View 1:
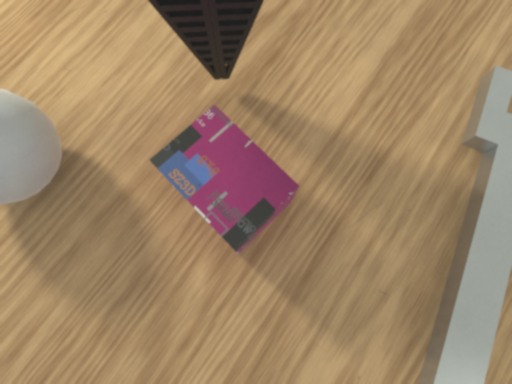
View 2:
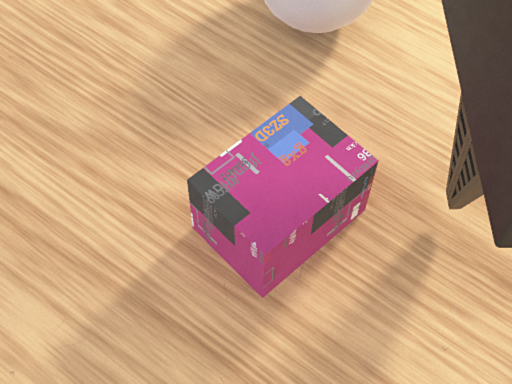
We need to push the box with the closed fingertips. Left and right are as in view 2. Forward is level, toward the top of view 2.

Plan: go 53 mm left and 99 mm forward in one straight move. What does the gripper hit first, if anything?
The ball
